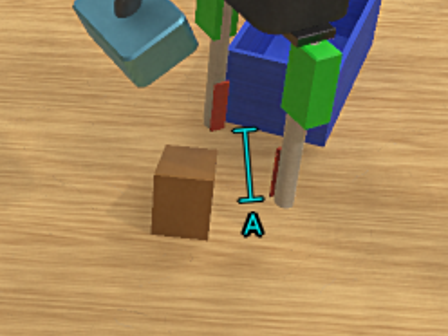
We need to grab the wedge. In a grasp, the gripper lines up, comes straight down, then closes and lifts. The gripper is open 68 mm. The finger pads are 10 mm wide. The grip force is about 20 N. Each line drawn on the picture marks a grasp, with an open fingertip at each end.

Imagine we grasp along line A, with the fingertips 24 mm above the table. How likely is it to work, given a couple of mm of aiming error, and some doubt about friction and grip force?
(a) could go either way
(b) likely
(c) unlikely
c
